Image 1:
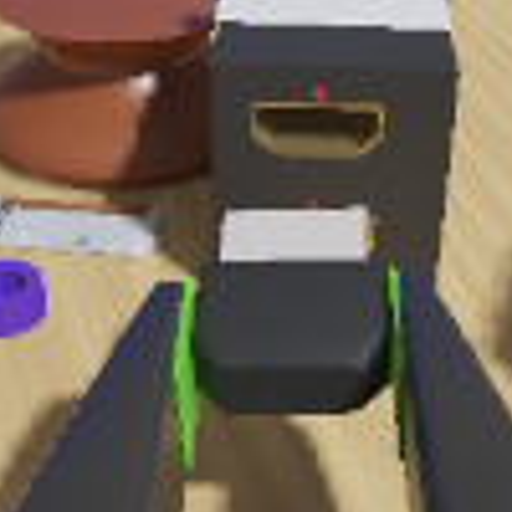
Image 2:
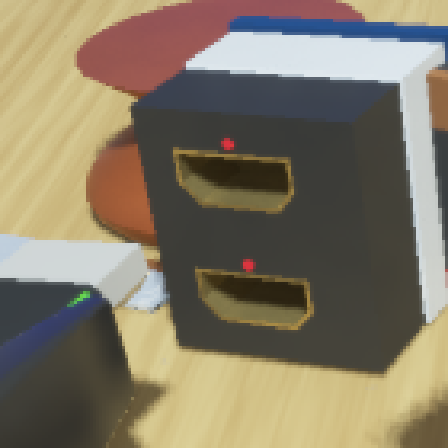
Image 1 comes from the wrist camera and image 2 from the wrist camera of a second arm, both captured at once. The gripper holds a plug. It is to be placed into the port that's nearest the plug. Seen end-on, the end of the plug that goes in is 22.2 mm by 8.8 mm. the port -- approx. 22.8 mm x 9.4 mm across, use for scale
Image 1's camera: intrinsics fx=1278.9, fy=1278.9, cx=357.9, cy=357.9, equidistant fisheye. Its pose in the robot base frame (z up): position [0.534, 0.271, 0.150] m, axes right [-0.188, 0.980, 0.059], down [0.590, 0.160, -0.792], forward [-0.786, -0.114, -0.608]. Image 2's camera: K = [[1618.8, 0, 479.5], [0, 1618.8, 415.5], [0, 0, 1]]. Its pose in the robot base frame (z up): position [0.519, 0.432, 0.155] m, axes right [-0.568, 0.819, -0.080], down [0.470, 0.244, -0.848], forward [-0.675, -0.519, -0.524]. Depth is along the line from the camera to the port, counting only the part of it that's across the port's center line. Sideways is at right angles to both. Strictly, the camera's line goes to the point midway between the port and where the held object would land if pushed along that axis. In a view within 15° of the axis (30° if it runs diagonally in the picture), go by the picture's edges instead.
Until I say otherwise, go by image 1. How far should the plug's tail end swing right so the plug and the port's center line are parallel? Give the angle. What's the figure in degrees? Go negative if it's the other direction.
1
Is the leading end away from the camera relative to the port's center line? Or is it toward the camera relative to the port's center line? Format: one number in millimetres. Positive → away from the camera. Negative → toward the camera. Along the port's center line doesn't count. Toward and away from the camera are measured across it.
-2.6
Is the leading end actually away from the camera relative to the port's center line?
no
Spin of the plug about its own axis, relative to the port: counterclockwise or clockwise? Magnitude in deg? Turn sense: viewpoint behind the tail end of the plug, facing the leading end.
4° counterclockwise
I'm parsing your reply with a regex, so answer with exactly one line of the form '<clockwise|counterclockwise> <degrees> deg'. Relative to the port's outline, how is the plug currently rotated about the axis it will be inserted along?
counterclockwise 4 deg
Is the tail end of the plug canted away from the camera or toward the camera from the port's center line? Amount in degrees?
4° away
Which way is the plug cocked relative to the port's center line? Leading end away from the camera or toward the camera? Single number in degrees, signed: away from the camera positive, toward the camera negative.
-4
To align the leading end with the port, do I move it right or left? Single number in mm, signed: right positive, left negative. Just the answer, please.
3.7
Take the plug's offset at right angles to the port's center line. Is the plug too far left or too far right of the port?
left
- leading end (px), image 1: (296, 231)
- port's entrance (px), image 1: (317, 130)
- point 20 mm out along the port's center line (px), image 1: (318, 182)
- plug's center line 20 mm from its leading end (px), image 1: (293, 310)
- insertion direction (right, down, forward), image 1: [-0.04, -0.61, 0.79]
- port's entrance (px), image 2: (234, 181)
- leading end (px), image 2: (93, 264)
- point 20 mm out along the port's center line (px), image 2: (179, 227)
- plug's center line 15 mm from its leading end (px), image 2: (41, 311)
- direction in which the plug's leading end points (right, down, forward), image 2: [0.38, -0.57, 0.73]
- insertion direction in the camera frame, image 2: [0.37, -0.51, 0.77]
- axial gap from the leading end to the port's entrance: 40.3 mm
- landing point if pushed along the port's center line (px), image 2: (214, 167)
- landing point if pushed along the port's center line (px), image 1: (297, 118)
